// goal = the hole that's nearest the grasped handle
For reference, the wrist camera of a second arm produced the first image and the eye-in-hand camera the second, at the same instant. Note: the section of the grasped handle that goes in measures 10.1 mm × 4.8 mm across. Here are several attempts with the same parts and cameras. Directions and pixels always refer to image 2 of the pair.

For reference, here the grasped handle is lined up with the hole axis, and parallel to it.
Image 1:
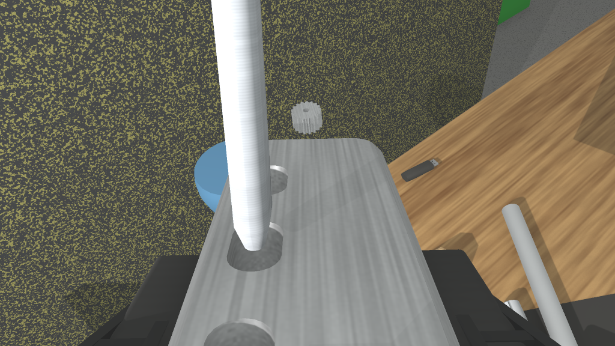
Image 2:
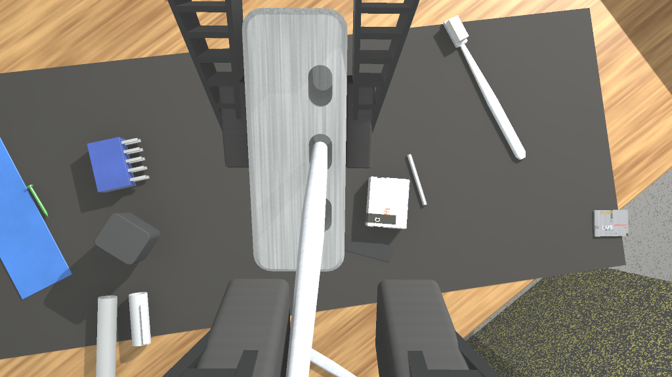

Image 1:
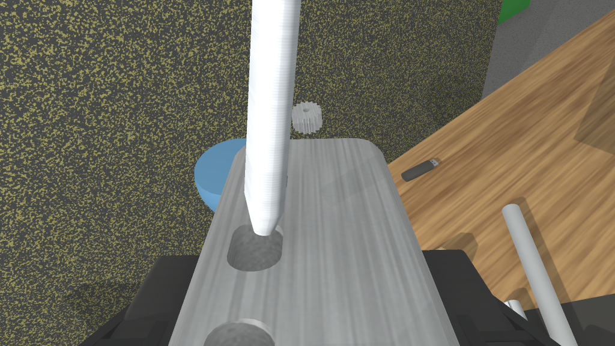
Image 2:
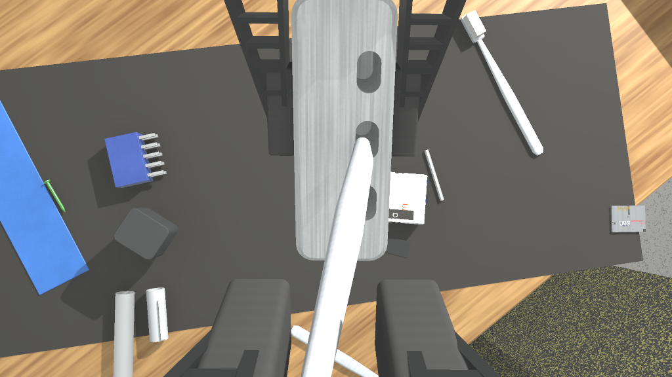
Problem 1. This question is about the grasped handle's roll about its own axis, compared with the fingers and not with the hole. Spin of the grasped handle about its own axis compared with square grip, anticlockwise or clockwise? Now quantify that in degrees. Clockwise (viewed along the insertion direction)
14 deg anticlockwise

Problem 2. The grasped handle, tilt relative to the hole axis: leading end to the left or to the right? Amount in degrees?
6 deg right

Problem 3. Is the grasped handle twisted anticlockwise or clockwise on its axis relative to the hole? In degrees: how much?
14 deg anticlockwise

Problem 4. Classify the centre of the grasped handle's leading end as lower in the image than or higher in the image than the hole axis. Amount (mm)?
2.5 mm lower

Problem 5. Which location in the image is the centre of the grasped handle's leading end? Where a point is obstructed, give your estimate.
(364, 149)

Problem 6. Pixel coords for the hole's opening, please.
(367, 140)

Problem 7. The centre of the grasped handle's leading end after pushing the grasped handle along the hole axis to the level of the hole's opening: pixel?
(364, 148)

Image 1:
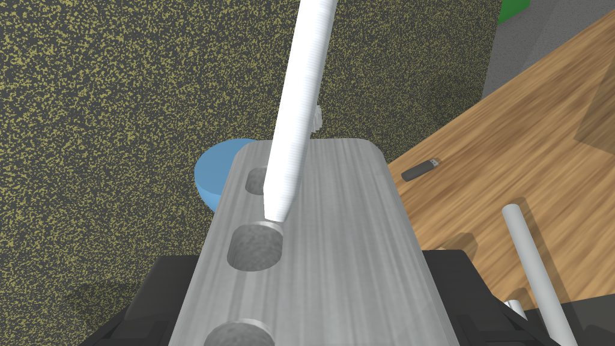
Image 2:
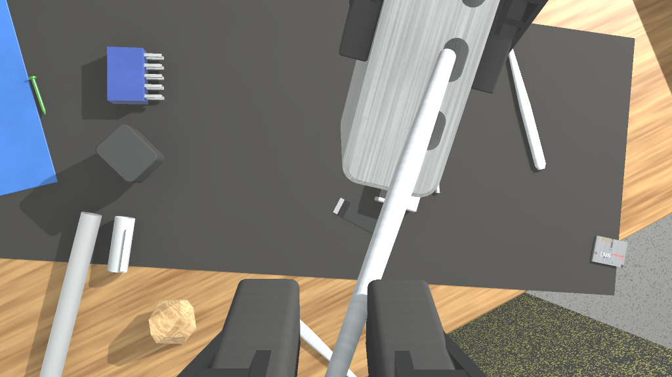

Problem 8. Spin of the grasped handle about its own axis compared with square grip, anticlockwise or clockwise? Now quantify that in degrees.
10 deg clockwise

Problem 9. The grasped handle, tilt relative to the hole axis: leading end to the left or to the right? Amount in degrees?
18 deg right

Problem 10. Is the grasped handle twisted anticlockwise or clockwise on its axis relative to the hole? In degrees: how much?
0 deg

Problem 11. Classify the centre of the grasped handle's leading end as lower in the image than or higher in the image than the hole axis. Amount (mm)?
0.6 mm higher

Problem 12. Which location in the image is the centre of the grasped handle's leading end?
(446, 59)

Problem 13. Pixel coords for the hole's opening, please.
(452, 60)

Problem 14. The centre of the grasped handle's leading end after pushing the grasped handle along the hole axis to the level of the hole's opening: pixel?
(443, 58)
